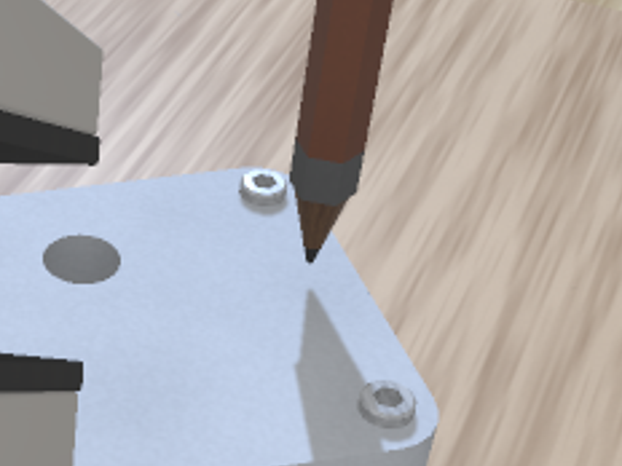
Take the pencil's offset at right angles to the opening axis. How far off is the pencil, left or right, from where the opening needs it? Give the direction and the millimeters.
25.7 mm right

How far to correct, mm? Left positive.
25.7 mm

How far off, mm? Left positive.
-25.7 mm
